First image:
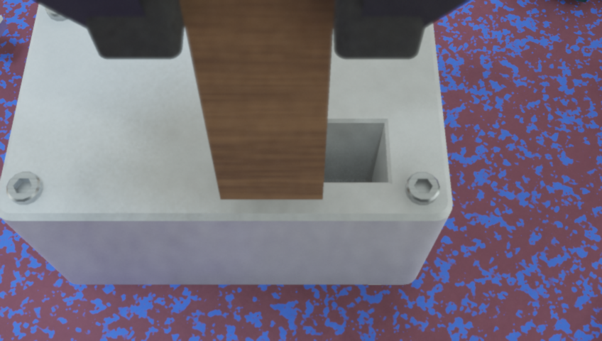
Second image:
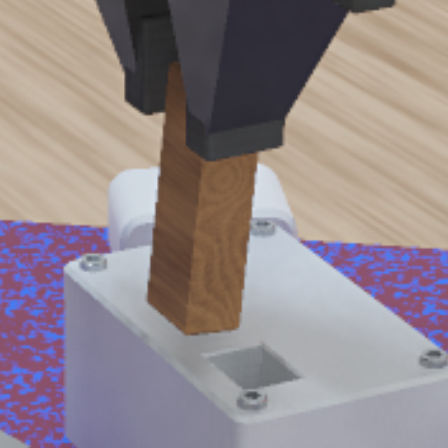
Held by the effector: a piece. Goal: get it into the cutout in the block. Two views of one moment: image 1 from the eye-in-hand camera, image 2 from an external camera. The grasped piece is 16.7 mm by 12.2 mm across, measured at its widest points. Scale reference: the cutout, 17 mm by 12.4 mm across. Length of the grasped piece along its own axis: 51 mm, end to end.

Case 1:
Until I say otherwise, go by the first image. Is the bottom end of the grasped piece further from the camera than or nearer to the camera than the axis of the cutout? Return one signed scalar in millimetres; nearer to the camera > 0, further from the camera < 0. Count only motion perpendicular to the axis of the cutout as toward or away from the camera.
7.7
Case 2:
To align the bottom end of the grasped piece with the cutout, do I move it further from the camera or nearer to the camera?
Further
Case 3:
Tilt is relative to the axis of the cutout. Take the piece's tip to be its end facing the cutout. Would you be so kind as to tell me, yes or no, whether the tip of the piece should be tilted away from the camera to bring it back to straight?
Yes
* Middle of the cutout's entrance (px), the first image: [340, 150]
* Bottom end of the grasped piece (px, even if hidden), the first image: [272, 170]
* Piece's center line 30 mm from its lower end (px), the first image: [264, 51]
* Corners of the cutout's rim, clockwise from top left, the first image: [294, 121], [385, 121], [388, 181], [294, 181]
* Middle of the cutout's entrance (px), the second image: [253, 365]
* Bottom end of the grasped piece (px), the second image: [192, 318]
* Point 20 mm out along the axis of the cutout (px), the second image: [255, 272]
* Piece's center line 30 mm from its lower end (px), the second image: [206, 176]
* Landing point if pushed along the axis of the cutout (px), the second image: [191, 348]
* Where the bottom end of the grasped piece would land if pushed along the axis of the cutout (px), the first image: [274, 187]
